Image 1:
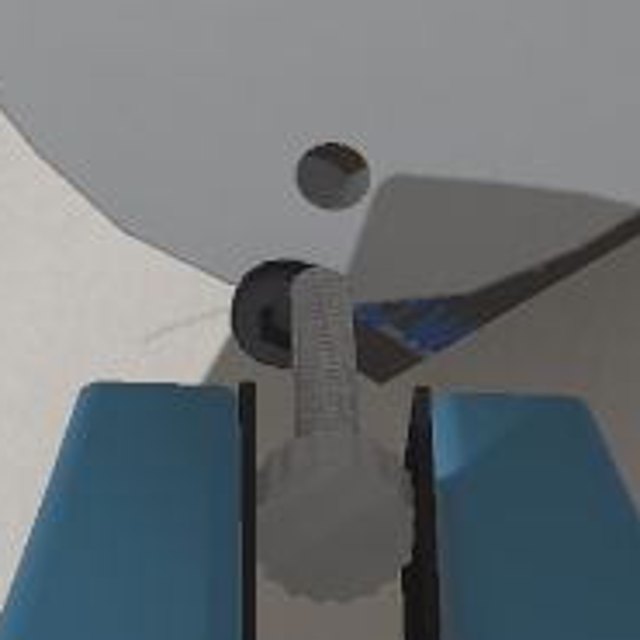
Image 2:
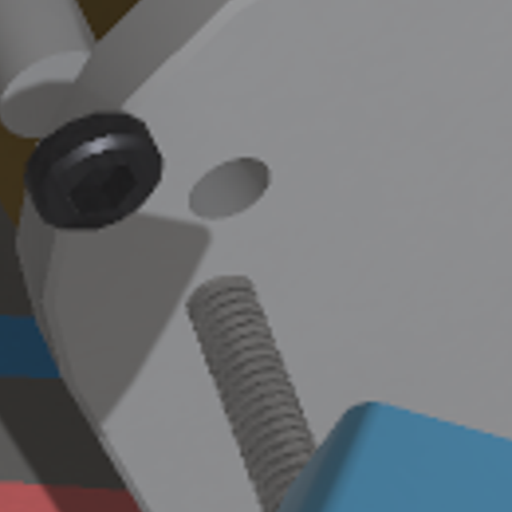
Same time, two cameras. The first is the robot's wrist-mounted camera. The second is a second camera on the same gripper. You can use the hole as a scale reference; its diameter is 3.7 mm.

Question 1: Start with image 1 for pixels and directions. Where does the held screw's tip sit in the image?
(320, 291)
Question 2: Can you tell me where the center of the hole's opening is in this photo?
(333, 176)
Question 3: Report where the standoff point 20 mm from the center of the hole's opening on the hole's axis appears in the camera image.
(300, 386)
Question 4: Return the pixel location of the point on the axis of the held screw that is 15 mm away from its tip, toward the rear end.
(329, 470)
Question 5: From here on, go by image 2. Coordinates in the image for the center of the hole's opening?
(229, 189)
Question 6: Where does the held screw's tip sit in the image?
(218, 294)
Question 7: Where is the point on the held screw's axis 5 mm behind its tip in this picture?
(257, 395)
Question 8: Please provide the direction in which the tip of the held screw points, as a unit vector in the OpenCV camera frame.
[-0.30, -0.79, 0.54]
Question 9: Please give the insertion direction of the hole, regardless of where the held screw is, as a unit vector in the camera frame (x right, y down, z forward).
[-0.37, -0.72, 0.59]
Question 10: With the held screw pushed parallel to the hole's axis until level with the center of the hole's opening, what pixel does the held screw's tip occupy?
(165, 190)
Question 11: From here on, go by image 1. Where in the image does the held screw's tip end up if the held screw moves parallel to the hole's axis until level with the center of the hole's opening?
(329, 233)
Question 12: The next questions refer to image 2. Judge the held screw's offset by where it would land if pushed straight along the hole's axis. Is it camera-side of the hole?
Yes.
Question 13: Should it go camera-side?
No.
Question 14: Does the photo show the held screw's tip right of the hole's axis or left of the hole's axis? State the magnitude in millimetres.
left, 2.4 mm
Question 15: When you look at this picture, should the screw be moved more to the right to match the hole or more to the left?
right
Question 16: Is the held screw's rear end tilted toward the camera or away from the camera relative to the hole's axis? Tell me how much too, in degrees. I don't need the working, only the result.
away, 4°
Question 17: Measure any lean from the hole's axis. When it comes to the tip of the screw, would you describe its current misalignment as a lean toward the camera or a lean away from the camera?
Toward
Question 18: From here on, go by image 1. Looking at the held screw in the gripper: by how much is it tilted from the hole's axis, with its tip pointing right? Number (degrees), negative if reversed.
-6
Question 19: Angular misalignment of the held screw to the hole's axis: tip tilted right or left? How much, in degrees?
left, 6°
